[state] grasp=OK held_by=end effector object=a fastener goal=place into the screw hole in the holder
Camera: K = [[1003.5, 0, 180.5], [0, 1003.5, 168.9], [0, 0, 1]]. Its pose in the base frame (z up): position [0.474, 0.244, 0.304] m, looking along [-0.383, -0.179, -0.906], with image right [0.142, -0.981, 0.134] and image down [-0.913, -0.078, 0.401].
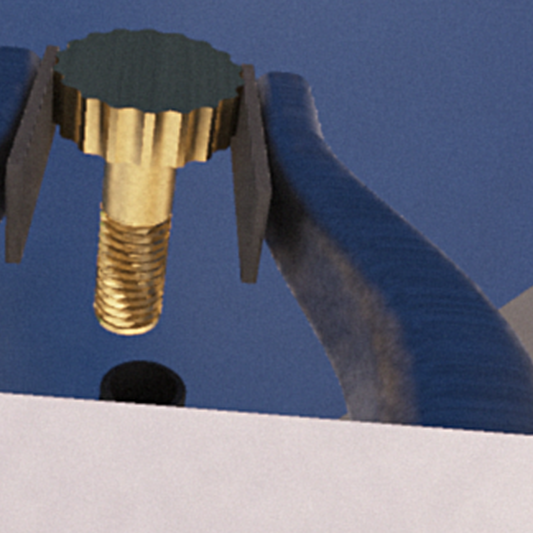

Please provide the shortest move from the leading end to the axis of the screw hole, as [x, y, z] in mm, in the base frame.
[0.0, -3.1, 2.3]
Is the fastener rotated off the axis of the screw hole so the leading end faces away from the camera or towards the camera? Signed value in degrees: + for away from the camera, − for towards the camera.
+3
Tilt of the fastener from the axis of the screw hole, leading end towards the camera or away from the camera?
away
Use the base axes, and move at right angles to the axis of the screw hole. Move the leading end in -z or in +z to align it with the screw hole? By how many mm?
2.3 mm +z
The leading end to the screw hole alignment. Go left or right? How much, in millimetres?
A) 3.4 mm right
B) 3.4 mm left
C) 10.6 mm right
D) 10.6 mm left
A
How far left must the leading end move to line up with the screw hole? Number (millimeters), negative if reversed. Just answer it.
-3.4
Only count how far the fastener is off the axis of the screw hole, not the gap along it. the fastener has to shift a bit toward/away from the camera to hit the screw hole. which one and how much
toward, 1.9 mm
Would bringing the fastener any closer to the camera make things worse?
No
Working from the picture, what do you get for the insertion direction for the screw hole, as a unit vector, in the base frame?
[-0.99, -0.06, -0.10]
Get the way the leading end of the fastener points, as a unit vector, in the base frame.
[-0.99, -0.06, -0.15]
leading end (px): [127, 313]
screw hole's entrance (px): [143, 386]
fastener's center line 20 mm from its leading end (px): [137, 199]
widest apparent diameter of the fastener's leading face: 66 px
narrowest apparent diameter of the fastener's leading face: 42 px
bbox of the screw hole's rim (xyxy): [109, 364, 177, 410]
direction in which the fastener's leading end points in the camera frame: [-0.10, 0.85, 0.52]
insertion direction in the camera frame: [-0.10, 0.87, 0.48]
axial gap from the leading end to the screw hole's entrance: 11.8 mm
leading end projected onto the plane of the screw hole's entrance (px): [121, 376]
